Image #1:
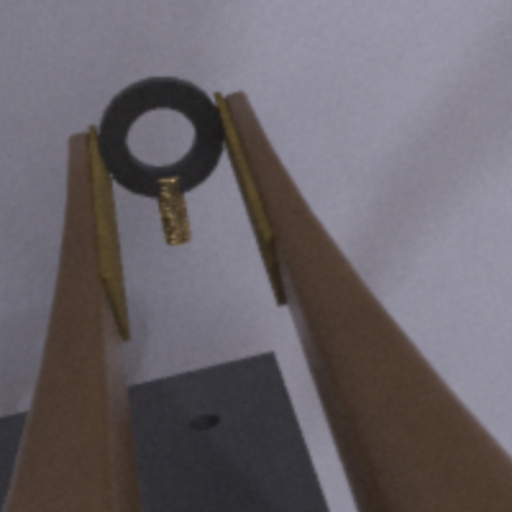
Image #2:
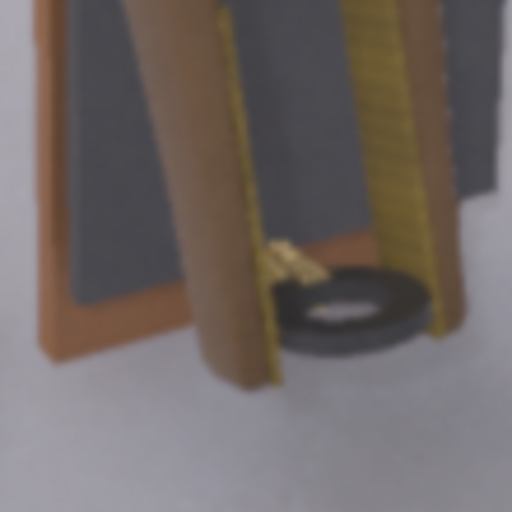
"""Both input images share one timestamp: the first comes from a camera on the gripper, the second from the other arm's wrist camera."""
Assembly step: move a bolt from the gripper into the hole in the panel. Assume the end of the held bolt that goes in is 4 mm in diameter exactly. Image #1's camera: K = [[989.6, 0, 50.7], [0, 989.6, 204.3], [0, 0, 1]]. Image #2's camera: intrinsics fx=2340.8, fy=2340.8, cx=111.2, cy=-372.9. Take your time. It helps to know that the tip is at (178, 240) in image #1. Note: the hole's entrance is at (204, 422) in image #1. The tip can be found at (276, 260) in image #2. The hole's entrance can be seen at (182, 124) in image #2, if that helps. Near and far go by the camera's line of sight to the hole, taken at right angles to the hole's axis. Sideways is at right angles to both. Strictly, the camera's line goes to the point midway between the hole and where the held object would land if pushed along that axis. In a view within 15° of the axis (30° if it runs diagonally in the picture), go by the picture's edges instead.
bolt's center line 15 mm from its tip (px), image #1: (161, 144)
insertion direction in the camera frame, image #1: [0.29, 0.94, 0.19]
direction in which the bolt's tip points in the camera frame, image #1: [0.20, 0.89, 0.42]
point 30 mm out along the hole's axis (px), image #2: (318, 253)
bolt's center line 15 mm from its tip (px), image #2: (339, 307)
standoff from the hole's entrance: 27.6 mm
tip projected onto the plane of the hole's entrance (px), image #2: (154, 140)
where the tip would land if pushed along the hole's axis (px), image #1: (227, 413)

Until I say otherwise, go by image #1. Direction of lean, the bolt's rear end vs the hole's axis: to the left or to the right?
right

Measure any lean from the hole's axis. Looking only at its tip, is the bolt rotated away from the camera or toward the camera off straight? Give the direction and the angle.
Away from the camera, 13°

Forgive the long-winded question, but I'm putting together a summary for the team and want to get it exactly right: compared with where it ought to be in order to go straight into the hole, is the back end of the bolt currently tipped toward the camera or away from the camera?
Toward

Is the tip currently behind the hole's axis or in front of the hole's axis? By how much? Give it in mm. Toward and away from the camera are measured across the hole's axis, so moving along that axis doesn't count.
1.0 mm behind

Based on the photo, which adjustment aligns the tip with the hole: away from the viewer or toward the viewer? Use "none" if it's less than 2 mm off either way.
none
